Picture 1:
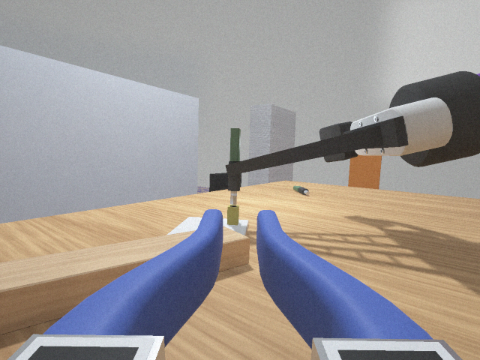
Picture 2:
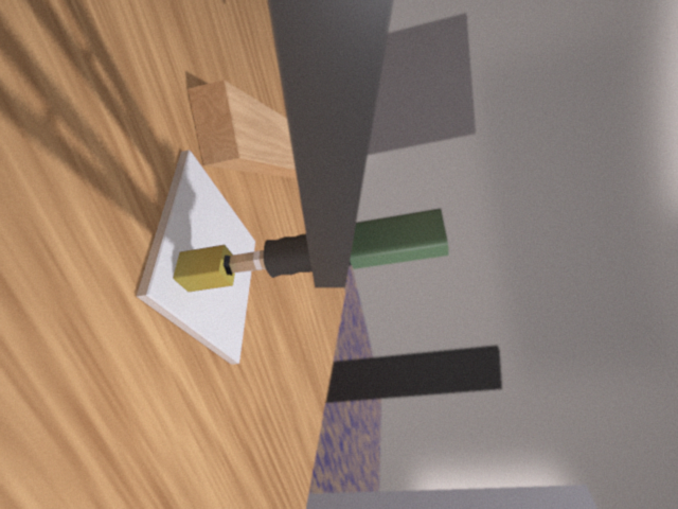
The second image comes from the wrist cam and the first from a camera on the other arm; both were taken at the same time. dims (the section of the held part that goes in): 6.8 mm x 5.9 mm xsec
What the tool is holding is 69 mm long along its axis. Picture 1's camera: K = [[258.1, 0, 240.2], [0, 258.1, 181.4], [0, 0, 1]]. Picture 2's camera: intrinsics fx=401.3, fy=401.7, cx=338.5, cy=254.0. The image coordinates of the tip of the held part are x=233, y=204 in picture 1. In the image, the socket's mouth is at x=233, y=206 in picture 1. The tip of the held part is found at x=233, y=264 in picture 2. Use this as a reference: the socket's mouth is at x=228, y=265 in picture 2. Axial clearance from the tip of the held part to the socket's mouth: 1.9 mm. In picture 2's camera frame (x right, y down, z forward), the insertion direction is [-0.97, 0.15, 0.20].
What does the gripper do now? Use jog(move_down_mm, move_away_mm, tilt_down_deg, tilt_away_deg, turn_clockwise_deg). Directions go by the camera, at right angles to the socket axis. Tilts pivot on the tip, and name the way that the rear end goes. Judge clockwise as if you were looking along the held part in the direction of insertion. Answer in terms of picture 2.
jog(0.0, 0.0, 0, 0, 0)
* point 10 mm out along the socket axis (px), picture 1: x=233, y=195
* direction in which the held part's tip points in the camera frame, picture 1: [-0.03, 0.99, 0.11]
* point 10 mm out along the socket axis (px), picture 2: x=256, y=260
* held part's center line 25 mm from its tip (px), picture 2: x=305, y=253
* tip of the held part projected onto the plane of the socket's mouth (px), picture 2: x=228, y=265
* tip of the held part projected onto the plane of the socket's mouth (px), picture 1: x=233, y=206
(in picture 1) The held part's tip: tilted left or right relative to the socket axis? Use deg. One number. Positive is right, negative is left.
0
